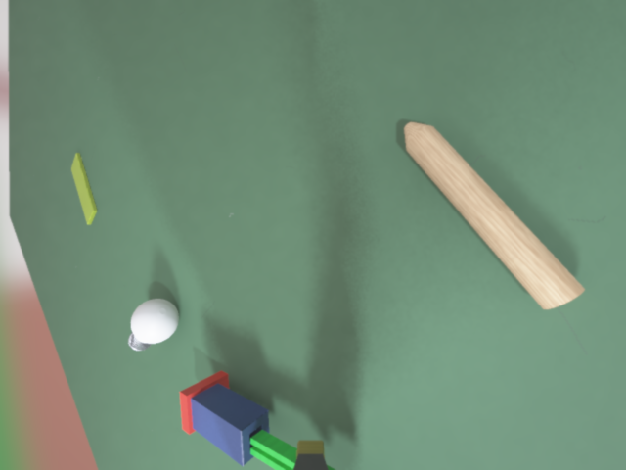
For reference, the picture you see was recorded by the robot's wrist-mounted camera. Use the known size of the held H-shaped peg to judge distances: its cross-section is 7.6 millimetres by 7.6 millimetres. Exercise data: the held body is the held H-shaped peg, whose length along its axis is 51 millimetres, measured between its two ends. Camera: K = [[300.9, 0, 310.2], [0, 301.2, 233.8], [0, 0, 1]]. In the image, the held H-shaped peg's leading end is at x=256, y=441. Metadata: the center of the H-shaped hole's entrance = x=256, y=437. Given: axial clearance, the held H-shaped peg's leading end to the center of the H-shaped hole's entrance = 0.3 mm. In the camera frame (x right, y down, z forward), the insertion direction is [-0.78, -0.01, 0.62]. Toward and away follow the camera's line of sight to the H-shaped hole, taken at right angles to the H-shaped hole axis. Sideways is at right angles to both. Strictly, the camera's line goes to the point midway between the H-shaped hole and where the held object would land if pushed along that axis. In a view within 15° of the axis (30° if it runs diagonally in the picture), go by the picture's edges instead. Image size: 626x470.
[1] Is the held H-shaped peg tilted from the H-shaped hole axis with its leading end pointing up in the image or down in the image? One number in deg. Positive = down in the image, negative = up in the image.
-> 2.0
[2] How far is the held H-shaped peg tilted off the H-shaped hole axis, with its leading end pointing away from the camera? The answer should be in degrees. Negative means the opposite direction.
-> -1.2
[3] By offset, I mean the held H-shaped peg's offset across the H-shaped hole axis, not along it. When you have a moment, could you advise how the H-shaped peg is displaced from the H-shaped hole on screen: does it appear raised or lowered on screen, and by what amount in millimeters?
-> Lowered, 1 mm
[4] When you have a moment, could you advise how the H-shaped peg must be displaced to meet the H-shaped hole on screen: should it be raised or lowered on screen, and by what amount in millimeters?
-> Raised, 1 mm
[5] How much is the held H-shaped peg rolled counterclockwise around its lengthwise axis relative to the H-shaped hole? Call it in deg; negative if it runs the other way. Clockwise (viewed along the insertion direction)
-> -4.8
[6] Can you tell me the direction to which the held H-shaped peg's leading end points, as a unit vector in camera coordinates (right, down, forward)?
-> [-0.81, 0.00, 0.59]
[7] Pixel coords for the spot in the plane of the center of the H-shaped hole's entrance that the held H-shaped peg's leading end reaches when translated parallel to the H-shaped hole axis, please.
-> x=256, y=441
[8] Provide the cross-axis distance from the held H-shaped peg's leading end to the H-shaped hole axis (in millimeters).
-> 2 mm
